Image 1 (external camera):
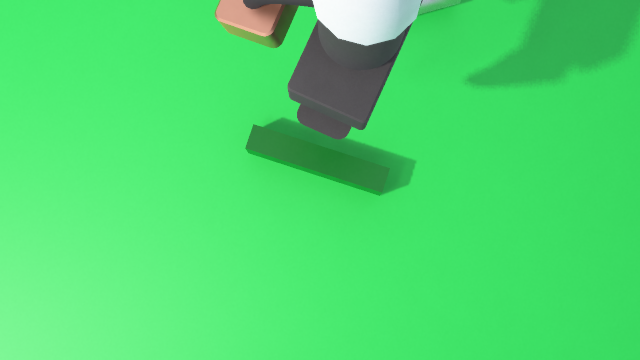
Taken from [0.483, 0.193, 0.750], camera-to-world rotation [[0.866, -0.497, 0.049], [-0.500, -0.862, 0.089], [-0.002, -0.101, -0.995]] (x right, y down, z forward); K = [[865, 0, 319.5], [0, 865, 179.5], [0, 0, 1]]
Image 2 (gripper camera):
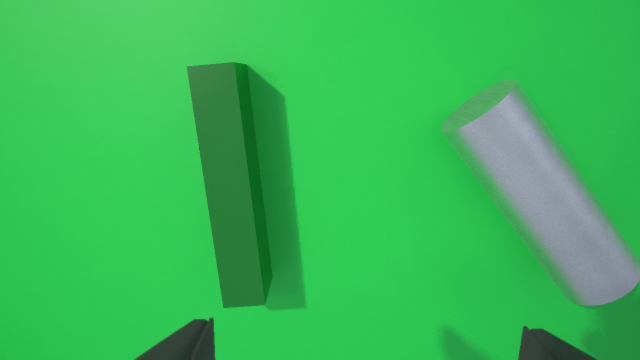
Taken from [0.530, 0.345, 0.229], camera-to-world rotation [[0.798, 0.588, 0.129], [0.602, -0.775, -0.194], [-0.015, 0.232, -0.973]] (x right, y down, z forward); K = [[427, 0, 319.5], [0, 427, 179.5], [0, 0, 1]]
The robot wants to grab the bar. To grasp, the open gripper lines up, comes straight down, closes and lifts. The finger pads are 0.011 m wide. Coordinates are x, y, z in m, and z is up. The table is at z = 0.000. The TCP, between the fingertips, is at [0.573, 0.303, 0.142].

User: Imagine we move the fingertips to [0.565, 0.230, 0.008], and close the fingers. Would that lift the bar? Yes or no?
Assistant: Yes

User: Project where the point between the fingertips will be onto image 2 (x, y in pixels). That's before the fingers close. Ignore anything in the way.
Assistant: [252, 282]

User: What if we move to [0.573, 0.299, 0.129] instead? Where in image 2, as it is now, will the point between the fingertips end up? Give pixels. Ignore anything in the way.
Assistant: [352, 323]

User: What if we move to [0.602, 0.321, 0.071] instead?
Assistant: [436, 242]

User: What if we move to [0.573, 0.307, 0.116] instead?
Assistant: [367, 278]
